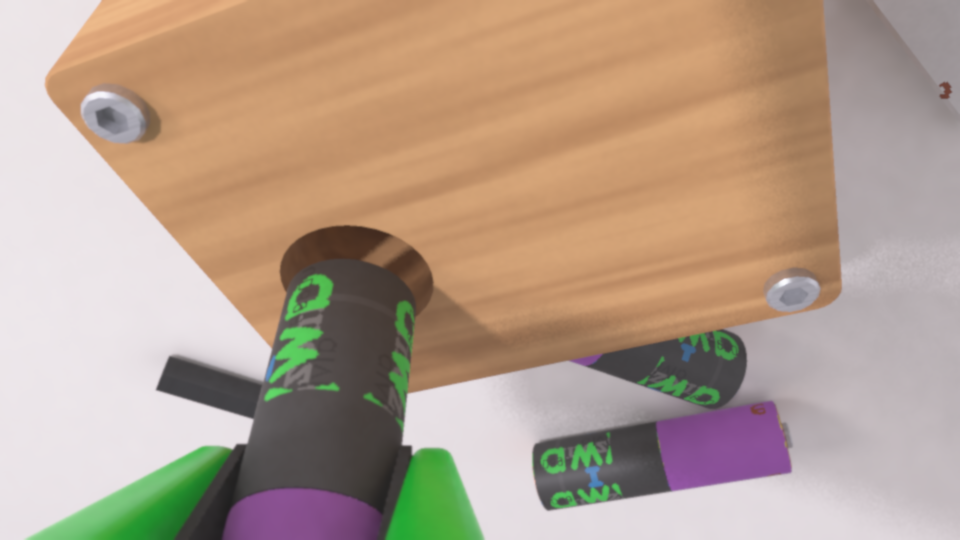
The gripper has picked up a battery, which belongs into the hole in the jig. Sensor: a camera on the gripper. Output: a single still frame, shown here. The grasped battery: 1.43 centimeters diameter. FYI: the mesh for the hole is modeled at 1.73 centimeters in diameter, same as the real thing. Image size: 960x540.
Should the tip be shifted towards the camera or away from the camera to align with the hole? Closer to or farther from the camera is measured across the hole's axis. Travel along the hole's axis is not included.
towards
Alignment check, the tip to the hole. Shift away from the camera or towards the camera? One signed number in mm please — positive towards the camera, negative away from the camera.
0.7
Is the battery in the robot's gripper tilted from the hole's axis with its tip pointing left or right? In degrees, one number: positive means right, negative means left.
0
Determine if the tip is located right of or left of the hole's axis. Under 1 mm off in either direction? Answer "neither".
neither
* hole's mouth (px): (357, 281)
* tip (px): (352, 301)
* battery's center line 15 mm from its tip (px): (331, 416)
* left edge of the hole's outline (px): (279, 268)
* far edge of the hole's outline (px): (348, 329)
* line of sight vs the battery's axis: 49°
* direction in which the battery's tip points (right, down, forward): [0.02, -0.71, 0.70]
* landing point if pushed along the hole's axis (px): (355, 285)
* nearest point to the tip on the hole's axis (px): (354, 297)
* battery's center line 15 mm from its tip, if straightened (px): (332, 416)
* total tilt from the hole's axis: 0°
